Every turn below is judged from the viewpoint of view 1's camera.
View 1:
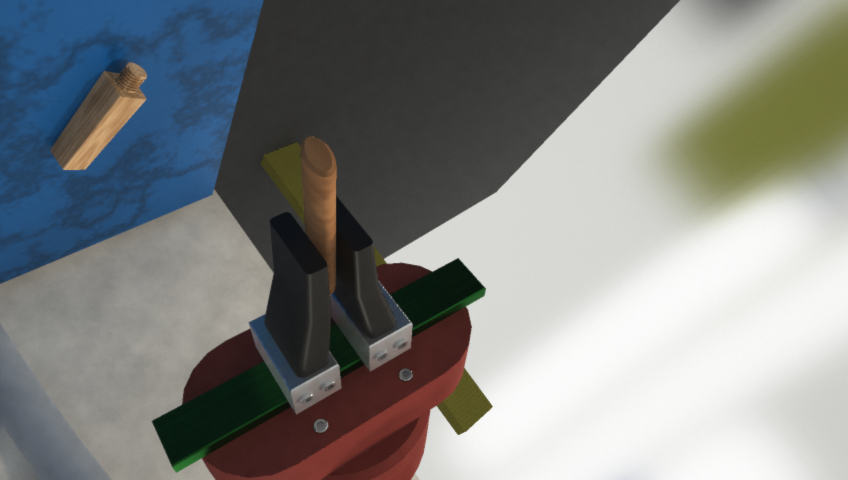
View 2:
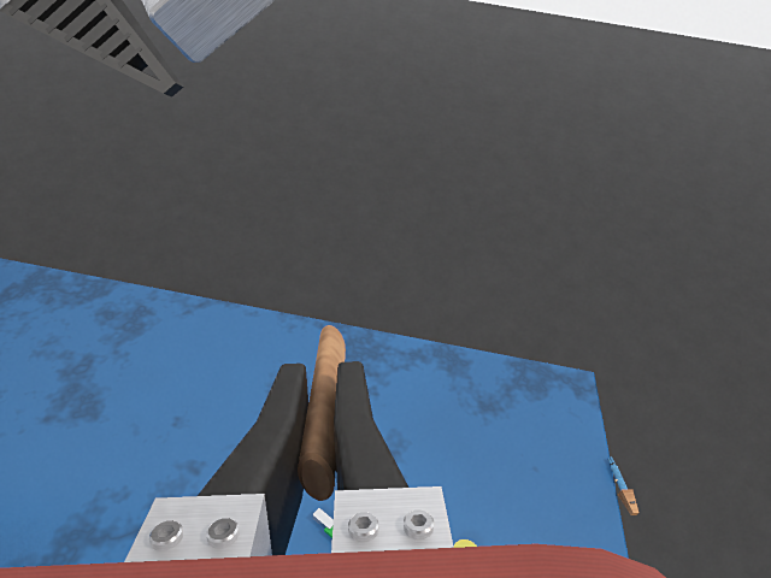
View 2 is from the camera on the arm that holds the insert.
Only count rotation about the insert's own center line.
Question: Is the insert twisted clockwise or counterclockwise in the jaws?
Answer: clockwise
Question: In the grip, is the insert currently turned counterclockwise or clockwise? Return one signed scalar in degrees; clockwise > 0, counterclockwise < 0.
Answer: 8
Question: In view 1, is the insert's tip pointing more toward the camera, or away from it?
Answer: toward
